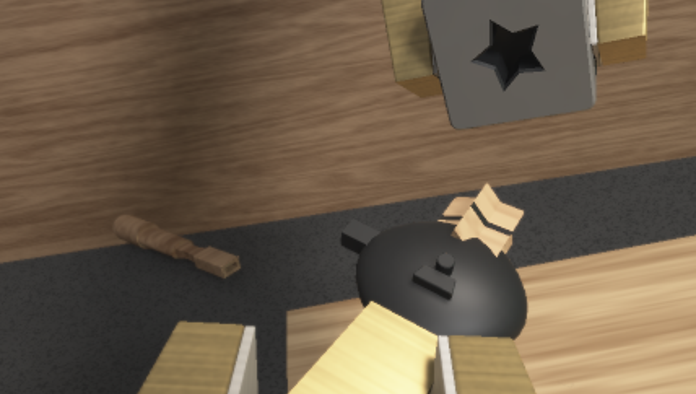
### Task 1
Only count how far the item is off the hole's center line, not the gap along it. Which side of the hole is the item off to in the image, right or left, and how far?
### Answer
Right, 2 mm
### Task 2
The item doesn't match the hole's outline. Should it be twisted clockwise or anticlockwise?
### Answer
anticlockwise
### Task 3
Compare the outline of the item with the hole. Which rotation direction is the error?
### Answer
Clockwise
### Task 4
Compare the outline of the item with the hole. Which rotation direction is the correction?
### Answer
Counterclockwise
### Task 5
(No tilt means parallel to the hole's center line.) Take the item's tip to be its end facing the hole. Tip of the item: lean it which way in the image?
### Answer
Left
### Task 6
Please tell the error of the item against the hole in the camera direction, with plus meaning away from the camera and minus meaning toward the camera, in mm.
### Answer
+7 mm
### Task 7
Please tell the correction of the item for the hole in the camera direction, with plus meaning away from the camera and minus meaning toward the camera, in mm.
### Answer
-7 mm
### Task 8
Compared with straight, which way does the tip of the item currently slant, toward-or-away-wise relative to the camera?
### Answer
Toward the camera
